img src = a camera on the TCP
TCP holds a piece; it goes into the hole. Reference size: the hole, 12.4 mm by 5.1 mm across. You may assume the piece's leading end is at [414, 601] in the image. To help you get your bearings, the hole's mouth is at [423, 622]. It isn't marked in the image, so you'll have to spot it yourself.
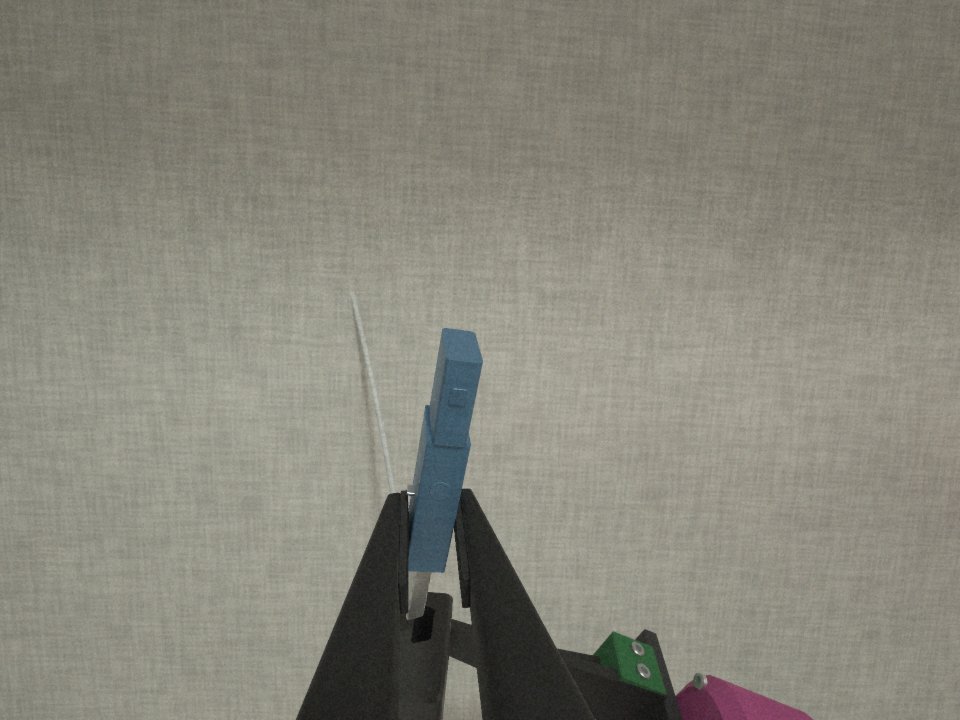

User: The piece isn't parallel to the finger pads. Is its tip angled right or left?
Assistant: Left
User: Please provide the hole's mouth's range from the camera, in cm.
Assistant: 16.0 cm
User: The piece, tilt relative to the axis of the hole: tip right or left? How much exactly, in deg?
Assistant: 6 degrees left
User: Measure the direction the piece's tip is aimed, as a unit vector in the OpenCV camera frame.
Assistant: [-0.18, 0.90, 0.39]
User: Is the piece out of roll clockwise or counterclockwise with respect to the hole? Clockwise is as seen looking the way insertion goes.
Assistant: Counterclockwise
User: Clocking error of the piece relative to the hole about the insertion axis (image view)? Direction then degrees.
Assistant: CCW 9 deg
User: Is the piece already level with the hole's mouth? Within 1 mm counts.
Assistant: No
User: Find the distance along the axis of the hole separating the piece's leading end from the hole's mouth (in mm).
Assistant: 12.0
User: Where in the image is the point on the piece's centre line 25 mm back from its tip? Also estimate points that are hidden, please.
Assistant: [428, 526]
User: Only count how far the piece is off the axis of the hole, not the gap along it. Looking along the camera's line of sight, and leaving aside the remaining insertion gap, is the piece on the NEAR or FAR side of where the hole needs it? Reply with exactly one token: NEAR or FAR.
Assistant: NEAR
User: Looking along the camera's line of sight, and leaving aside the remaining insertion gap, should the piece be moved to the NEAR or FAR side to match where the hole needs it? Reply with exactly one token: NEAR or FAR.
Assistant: FAR
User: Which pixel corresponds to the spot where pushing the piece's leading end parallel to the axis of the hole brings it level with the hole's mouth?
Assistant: [413, 634]
